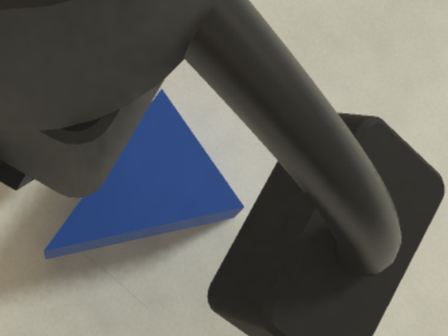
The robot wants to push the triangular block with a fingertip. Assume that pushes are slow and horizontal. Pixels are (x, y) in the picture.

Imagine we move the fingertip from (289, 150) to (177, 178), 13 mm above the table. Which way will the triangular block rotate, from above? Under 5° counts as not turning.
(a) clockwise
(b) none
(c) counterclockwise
b
